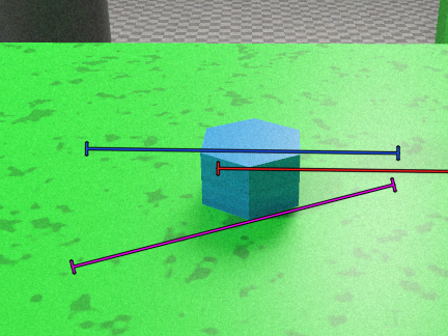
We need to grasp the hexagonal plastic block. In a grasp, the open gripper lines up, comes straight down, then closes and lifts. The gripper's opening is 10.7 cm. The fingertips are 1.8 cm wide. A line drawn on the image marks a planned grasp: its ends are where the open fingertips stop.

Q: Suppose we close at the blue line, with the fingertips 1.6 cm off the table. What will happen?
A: It's held firmly, and lifts cleanly.
